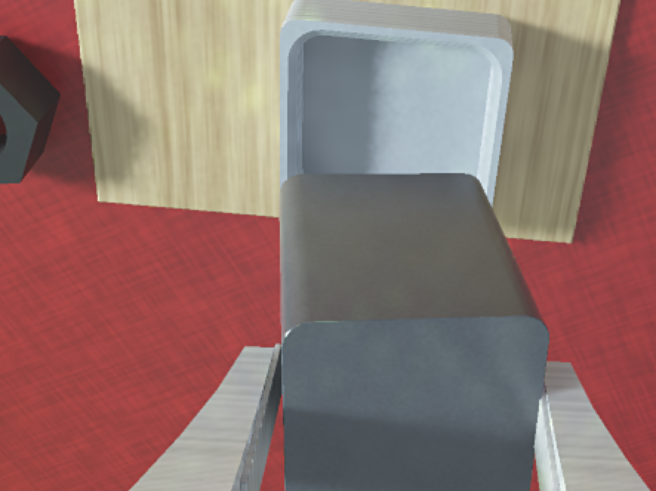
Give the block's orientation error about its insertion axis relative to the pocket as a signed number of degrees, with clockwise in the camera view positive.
-2°
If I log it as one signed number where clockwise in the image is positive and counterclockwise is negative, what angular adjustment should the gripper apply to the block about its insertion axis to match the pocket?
2°
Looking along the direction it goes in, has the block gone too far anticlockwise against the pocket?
Yes
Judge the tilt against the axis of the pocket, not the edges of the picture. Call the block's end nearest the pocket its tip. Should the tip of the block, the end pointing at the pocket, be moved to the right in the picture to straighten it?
Yes
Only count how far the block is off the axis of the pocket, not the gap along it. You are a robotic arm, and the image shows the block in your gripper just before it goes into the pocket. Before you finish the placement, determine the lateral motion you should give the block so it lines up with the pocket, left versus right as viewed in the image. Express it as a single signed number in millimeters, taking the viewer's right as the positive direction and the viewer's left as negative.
-1 mm
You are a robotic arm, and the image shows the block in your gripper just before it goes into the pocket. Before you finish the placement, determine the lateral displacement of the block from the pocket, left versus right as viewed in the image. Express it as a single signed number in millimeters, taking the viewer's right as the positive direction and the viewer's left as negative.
+1 mm
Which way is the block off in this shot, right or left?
It's off to the right.
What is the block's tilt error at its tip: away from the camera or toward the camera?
The tip is off by 7° away from the camera.
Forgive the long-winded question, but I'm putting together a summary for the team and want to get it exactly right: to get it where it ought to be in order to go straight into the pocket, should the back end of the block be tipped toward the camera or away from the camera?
Away
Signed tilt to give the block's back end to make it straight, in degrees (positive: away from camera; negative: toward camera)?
+7°
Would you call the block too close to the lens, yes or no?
No
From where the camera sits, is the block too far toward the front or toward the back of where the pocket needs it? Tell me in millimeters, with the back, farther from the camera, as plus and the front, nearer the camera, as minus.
+11 mm
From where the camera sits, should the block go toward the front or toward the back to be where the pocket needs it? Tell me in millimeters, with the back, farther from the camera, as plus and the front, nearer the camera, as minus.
-11 mm
